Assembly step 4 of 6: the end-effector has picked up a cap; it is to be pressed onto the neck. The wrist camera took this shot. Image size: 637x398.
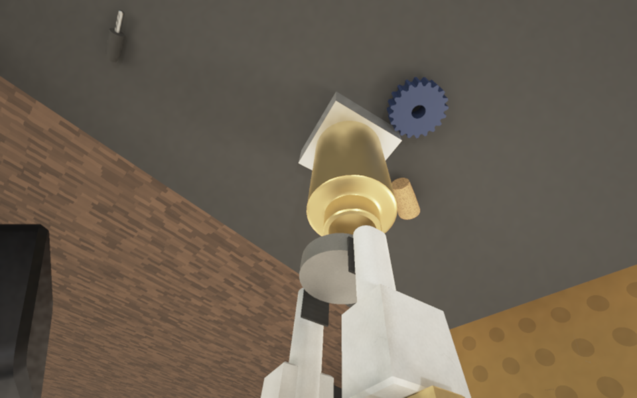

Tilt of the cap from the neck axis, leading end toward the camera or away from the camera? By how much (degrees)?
1° away
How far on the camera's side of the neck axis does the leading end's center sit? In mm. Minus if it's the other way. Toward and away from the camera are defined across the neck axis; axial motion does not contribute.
4.9
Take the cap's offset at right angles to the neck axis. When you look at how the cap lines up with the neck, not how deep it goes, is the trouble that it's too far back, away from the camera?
No
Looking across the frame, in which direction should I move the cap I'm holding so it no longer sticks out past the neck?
To the right.
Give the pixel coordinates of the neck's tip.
(352, 232)
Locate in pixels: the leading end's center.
(340, 261)
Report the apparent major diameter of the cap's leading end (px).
78
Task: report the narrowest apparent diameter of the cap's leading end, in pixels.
53
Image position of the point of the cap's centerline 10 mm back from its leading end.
(340, 276)
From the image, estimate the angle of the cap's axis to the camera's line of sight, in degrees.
48
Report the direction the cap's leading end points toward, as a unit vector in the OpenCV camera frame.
[0.07, -0.58, 0.81]
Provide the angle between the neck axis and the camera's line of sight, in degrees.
44
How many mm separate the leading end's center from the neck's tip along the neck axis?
27.7 mm
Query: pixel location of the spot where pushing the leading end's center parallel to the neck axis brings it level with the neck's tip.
(340, 226)
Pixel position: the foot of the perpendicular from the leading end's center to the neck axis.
(354, 267)
